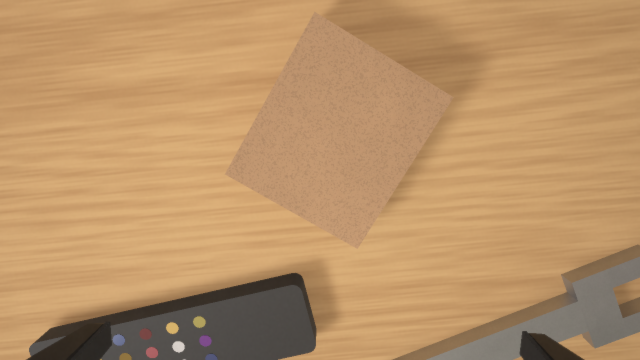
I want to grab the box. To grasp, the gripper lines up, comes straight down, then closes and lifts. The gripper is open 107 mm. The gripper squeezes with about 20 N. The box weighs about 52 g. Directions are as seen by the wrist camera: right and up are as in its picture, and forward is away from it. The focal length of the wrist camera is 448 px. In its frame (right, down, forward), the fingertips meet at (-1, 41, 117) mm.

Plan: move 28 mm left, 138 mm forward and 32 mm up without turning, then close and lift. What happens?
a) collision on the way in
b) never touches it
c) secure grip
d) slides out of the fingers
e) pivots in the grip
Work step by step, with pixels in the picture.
Open fingertips: (175, 193) and (362, 197)
Their height above the table: 2 mm
Way in: a finger hits the box at (369, 204).
Answer: a

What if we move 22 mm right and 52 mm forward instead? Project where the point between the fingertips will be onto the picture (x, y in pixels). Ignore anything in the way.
(375, 289)

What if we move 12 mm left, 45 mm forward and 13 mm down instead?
(283, 328)

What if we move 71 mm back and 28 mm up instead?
(310, 306)

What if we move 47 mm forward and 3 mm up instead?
(317, 283)
